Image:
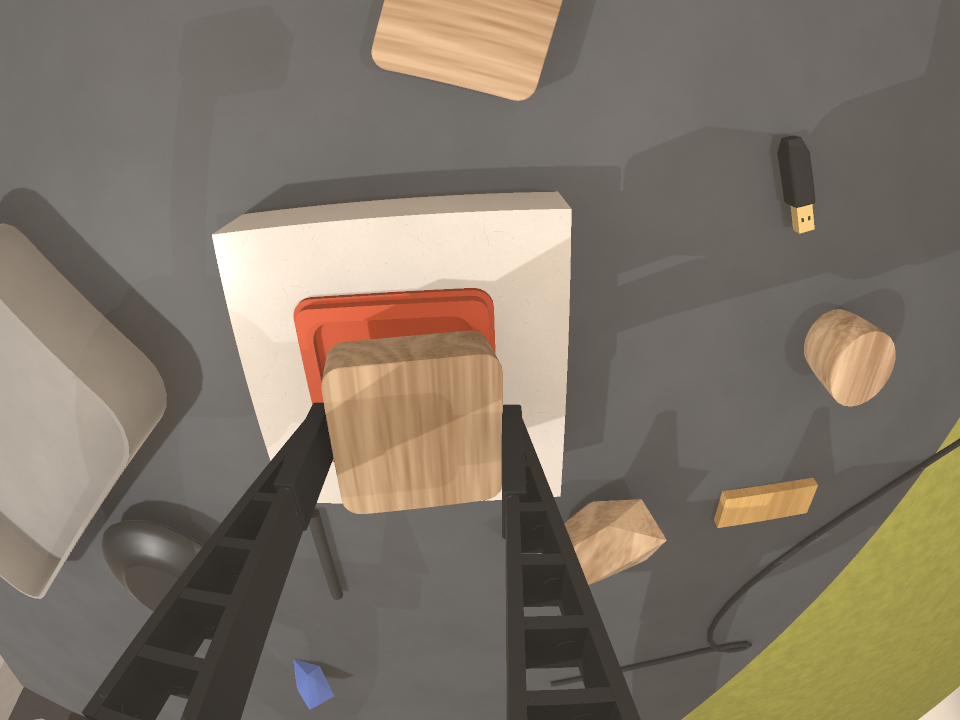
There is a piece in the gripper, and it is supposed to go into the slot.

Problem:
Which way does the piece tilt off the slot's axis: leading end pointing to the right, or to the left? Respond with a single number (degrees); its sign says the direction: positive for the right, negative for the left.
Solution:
-8
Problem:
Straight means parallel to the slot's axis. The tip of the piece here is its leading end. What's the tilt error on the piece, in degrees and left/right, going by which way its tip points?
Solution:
8° left
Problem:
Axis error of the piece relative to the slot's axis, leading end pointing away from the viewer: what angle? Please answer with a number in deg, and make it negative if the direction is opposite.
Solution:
7
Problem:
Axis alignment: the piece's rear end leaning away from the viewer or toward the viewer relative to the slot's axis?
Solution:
toward
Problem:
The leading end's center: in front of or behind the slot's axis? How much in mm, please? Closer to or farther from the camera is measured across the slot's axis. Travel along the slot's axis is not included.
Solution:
0.3 mm behind
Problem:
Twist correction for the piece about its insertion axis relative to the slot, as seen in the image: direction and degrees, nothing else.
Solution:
counterclockwise 2°
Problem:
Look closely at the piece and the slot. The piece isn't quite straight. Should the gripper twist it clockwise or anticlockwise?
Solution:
anticlockwise
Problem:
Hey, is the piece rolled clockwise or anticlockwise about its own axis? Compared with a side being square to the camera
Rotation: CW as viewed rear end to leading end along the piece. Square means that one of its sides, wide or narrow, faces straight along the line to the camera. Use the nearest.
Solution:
clockwise
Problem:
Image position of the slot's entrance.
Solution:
x=398, y=390
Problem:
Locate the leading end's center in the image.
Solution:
x=412, y=409
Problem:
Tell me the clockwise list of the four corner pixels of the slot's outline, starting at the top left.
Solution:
x=309, y=323, x=472, y=315, x=479, y=449, x=337, y=453
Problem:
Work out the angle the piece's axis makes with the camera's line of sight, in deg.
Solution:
29
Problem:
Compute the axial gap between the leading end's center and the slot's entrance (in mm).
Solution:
9.6
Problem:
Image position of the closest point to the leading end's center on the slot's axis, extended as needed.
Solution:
x=395, y=405
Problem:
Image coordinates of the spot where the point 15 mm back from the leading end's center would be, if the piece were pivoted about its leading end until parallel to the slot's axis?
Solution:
x=408, y=434
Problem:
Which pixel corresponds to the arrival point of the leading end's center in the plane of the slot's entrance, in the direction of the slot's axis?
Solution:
x=415, y=394
